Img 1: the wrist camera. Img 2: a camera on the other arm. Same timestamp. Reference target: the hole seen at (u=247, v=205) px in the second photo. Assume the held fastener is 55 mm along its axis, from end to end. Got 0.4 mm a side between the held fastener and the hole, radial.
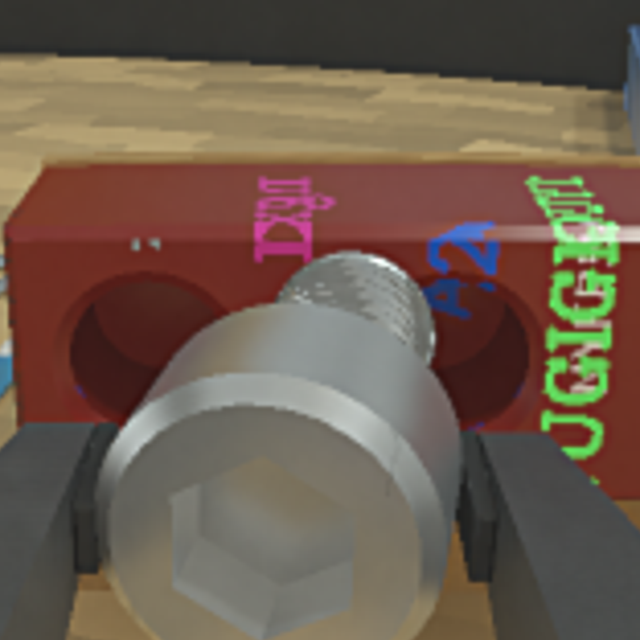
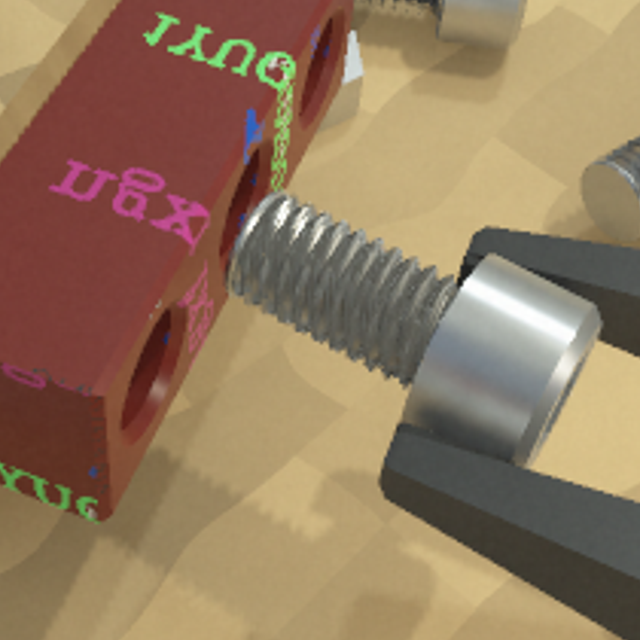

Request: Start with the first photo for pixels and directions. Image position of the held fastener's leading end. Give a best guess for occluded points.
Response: [353, 328]
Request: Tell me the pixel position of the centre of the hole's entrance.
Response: [450, 365]
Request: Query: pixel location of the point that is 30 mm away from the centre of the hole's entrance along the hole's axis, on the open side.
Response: [477, 469]
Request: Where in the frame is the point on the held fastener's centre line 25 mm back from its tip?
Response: [320, 410]
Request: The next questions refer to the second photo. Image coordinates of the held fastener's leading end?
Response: [254, 241]
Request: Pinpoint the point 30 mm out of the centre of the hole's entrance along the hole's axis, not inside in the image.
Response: [410, 260]
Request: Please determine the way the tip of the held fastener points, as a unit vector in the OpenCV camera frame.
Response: [-0.86, -0.44, 0.28]
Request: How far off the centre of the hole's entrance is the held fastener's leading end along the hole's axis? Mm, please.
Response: 6.0 mm
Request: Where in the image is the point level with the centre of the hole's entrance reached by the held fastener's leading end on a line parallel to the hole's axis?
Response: [220, 229]
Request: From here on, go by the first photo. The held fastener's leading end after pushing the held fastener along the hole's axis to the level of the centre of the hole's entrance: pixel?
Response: [352, 311]
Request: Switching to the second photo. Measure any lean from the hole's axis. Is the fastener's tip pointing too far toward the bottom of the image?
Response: No
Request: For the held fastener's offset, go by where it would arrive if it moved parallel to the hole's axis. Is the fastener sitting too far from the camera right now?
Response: No
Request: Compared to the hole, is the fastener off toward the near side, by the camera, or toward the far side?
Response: Toward the near side, 13.3 mm.
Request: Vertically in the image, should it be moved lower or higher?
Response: Higher
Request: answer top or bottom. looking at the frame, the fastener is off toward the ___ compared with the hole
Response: bottom
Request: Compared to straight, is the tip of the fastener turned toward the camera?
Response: No
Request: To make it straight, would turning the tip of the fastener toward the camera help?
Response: Yes
